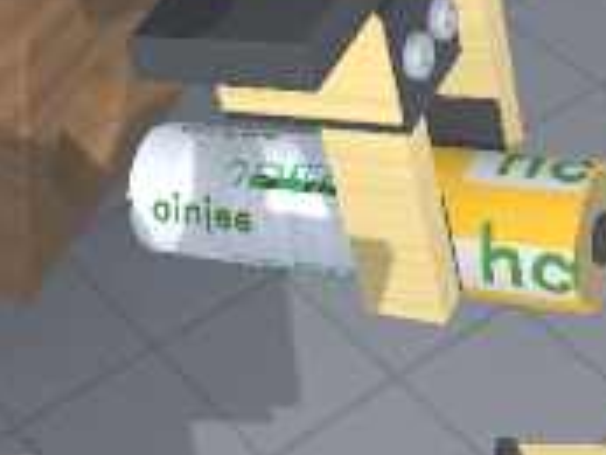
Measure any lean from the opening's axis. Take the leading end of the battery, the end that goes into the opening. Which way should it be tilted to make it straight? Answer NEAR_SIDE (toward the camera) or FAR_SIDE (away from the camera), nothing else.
NEAR_SIDE
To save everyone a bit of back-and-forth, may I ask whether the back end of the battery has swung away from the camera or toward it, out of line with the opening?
Toward
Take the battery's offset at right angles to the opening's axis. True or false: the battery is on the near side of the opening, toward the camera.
False
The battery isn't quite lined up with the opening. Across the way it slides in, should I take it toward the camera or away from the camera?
toward
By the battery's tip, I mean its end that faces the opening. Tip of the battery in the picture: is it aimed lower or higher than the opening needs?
lower
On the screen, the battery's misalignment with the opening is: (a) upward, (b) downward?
(b) downward
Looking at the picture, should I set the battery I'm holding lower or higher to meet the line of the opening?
higher
